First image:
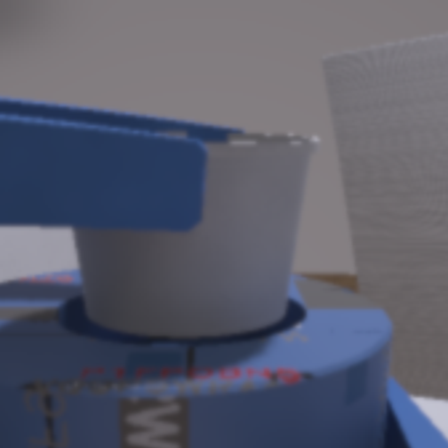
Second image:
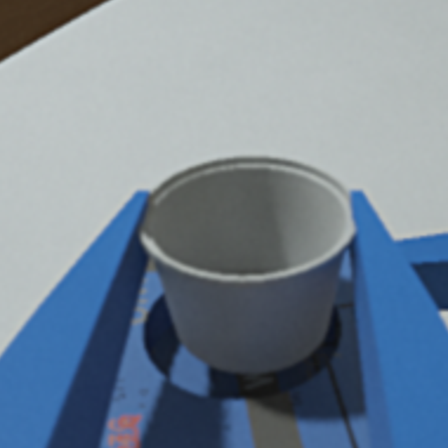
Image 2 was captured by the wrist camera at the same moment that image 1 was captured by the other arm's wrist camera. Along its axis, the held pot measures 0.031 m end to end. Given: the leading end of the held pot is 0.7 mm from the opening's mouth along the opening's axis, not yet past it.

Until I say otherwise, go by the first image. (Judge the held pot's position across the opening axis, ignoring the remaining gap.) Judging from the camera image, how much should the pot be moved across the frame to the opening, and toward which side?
1.1 mm toward the left
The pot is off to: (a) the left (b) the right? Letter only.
b
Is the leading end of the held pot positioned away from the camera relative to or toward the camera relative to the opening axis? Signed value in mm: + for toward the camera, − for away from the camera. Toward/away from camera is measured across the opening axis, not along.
2.7
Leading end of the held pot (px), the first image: [186, 309]
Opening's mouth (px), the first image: [179, 309]
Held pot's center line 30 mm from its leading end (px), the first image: [185, 144]
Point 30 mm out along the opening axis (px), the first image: [179, 147]
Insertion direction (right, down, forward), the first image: [0.00, 0.96, 0.29]
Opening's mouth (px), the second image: [241, 325]
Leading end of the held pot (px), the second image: [252, 318]
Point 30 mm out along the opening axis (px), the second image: [235, 221]
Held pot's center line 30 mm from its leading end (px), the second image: [247, 214]
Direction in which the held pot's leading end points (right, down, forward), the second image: [0.01, 0.87, 0.50]
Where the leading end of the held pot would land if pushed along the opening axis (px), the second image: [252, 320]
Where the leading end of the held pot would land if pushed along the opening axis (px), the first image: [186, 313]
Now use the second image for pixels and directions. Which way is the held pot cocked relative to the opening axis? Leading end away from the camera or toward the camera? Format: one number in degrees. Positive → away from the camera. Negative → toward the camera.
0
